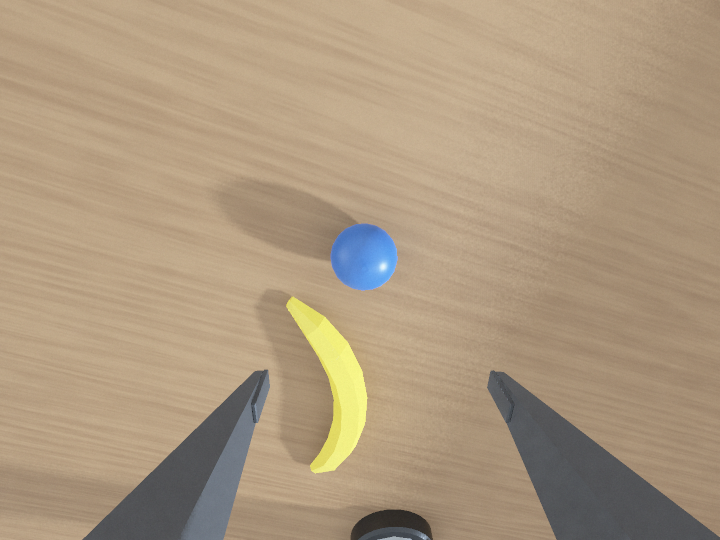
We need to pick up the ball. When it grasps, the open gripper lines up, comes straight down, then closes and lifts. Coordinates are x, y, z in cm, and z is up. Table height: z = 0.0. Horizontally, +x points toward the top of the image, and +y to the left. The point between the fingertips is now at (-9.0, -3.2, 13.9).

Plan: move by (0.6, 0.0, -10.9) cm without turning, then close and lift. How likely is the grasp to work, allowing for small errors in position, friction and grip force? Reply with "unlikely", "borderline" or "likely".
borderline
